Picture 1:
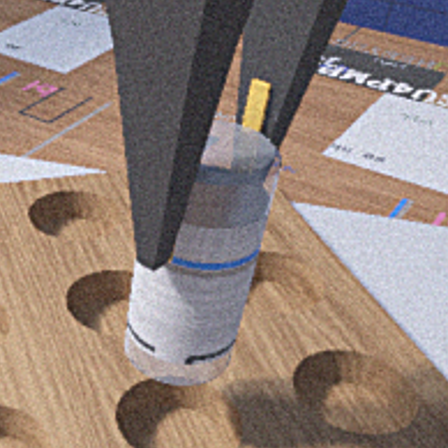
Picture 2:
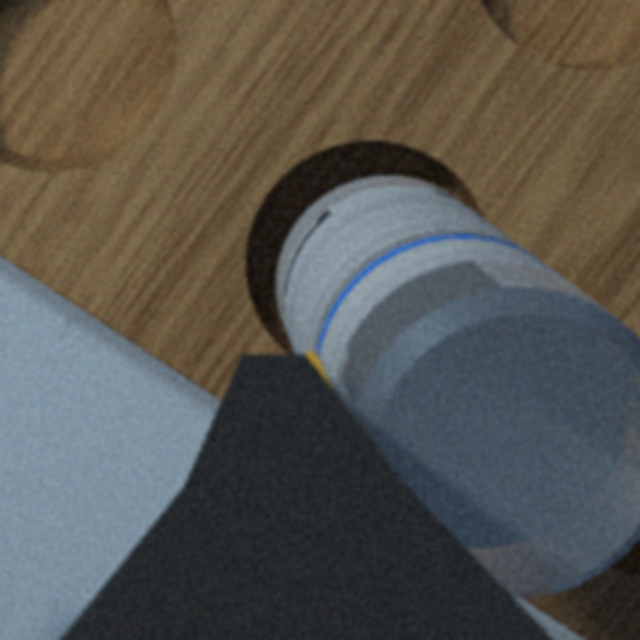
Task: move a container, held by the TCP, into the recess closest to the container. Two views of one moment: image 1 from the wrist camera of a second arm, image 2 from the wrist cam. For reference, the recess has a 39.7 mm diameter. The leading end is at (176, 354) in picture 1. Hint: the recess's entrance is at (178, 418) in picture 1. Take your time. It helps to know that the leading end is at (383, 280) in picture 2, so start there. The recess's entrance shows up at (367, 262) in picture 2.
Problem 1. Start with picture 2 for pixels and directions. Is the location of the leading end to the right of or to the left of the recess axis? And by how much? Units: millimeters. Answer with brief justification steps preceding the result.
Leading end at (383, 280), recess at (367, 262)
Gap along the axis ≈ 26.7 mm
Pushed straight in, it lands at (351, 240)
Its miss has a component of 16.7 px left
Scale that way ≈ 6.23 px/mm
Offset = 16.7 / 6.23 = 2.7 mm
Answer: left, 2.7 mm
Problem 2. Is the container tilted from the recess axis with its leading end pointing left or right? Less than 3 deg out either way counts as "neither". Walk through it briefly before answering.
Leading end at (383, 280)
50 mm back along its center line: (476, 399)
If it were straight, that would be at (474, 397)
The difference has a component of 2.3 px right
At about 9.79 px/mm, that's 2.3 / 9.79 = 0.2 mm
Its back end leans asin(0.2 / 50) = 0° that way
Answer: neither
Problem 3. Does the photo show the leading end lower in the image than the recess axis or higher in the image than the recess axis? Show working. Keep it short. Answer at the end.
Leading end at (383, 280), recess at (367, 262)
Gap along the axis ≈ 26.7 mm
Pushed straight in, it lands at (351, 240)
Its miss has a component of 21.9 px toward the top of the picture
Scale that way ≈ 6.09 px/mm
Offset = 21.9 / 6.09 = 3.6 mm
Answer: higher
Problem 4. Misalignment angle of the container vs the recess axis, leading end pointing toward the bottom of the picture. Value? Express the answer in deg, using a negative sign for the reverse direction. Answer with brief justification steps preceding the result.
Leading end at (383, 280)
50 mm back along its center line: (476, 399)
If it were straight, that would be at (474, 397)
The difference has a component of 2.2 px toward the bottom of the picture
At about 9.42 px/mm, that's 2.2 / 9.42 = 0.2 mm
Its back end leans asin(0.2 / 50) = 0° that way
Answer: 0
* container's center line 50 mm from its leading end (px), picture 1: (206, 201)
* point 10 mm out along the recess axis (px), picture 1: (183, 396)
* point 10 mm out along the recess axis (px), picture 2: (379, 276)
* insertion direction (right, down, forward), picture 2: [0.00, -0.14, 0.99]
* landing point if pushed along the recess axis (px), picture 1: (164, 417)
